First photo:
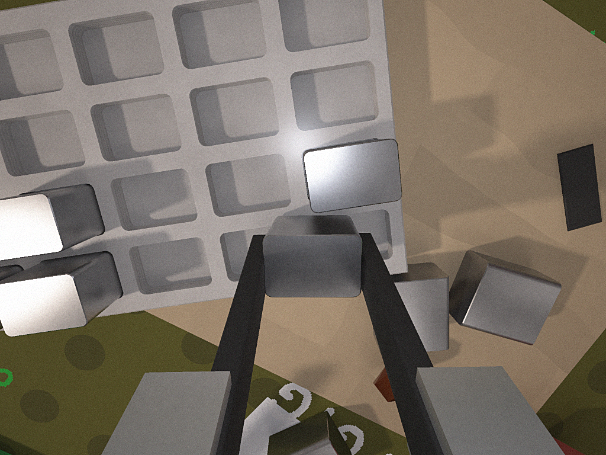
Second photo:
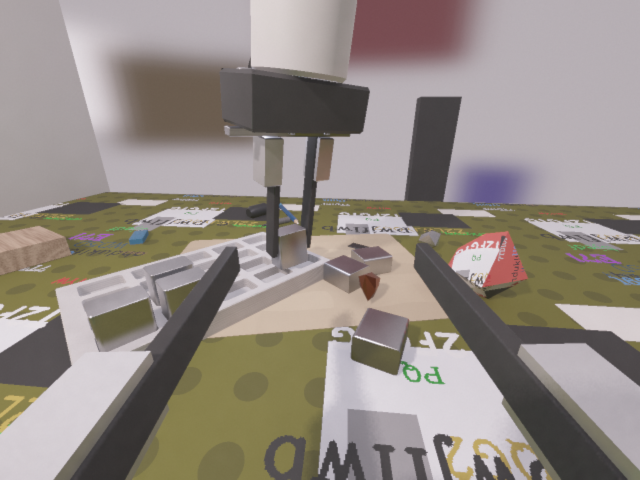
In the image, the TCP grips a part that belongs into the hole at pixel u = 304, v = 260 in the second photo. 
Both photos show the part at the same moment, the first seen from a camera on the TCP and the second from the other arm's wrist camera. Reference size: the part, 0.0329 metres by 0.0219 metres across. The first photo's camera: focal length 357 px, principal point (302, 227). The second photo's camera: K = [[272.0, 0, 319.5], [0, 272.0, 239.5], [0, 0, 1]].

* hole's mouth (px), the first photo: (352, 239)
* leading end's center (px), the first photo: (313, 240)
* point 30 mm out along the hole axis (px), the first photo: (364, 260)
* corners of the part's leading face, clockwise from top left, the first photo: (274, 215), (351, 214), (351, 264), (276, 264)
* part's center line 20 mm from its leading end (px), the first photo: (312, 253)
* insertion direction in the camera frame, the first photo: [0.00, -0.22, 0.97]
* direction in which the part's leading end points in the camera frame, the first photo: [0.04, -0.21, 0.98]
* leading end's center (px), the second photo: (289, 262)
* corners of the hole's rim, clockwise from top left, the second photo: (285, 262), (308, 253), (322, 259), (299, 269)
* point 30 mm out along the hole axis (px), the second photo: (303, 235)
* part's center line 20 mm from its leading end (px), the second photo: (288, 244)
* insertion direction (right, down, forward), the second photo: [-0.01, 0.93, 0.36]
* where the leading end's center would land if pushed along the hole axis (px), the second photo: (290, 264)
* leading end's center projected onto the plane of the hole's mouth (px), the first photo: (313, 238)

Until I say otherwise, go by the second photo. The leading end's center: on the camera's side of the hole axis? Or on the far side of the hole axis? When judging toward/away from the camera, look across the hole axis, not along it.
camera's side

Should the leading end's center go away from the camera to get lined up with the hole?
yes

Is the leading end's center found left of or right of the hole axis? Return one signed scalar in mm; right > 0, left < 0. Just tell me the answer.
-15.3

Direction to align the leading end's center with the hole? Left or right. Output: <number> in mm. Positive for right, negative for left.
15.3

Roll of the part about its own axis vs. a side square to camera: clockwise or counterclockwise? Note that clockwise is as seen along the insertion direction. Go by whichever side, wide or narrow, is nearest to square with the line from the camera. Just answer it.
counterclockwise

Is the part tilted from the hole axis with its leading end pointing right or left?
right

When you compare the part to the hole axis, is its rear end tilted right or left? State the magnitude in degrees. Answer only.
2° left

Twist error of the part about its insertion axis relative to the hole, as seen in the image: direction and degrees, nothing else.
clockwise 8°

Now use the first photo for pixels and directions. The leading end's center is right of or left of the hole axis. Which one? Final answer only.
left

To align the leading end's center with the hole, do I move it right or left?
right

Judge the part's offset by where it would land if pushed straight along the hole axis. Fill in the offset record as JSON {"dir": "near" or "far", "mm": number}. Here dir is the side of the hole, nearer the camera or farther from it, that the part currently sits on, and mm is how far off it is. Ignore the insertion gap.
{"dir": "near", "mm": 6.3}

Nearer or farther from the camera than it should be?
nearer
